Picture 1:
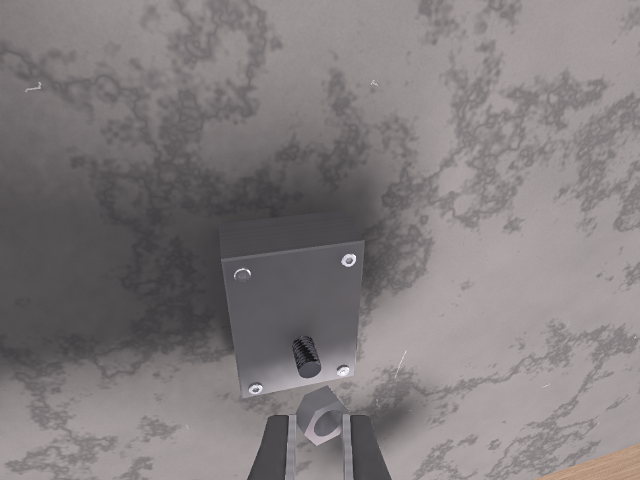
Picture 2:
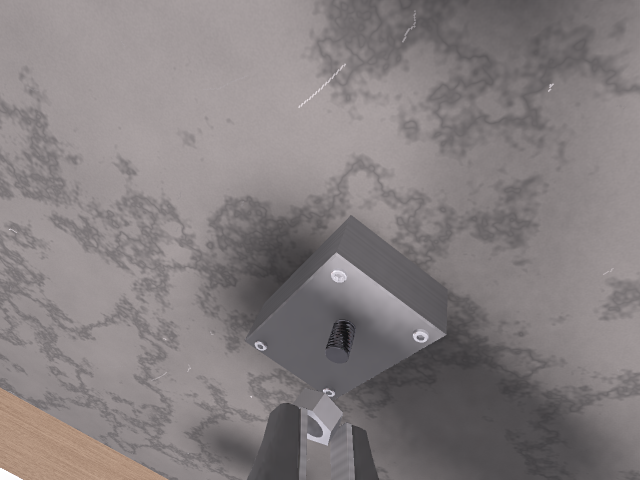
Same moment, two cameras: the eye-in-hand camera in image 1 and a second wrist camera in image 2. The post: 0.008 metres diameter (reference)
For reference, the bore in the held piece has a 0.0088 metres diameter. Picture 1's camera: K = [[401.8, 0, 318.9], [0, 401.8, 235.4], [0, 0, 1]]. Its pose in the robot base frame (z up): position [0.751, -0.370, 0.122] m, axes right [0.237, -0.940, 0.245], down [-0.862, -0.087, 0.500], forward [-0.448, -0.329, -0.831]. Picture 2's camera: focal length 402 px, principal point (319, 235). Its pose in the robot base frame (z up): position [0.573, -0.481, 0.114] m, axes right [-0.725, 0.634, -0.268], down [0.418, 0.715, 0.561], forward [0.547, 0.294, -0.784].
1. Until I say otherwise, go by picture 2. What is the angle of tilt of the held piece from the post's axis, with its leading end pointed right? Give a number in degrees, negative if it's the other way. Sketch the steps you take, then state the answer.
Leading end at (322, 406)
10 mm back along its center line: (303, 434)
If it were straight, that would be at (312, 439)
The difference has a component of 10.9 px left
At about 3.75 px/mm, that's 10.9 / 3.75 = 2.9 mm
Its tail end leans asin(2.9 / 10) = 17° that way, so its leading end points right
Answer: 17

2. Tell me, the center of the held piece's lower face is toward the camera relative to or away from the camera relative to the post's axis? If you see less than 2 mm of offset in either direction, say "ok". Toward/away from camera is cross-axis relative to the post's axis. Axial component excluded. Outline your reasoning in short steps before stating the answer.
Picture 2: leading end at (322, 406), post at (336, 355)
Picture 1: leading end at (316, 406), post at (310, 370)
Let g be the gap along the axis, d the offset away from picture 2's camera, and s the offset to the right in picture 2
s ≈ 0.3 mm
In picture 2 it looks 14.6 mm out along the axis: 0.8 g + 0.6 d = 14.6
In picture 1 it looks 9.9 mm out along the axis: 0.77 g - 0.61 d + 0.17 s = 9.9
Solving: g = 15.6 mm, d = 3.5 mm
Answer: away
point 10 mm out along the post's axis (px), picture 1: (317, 396)
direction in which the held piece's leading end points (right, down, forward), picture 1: [-0.49, -0.34, 0.81]
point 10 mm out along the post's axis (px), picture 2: (328, 382)
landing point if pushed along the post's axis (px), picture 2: (335, 362)
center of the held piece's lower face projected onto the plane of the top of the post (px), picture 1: (304, 364)

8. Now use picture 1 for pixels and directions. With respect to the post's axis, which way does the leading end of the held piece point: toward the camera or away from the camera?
away
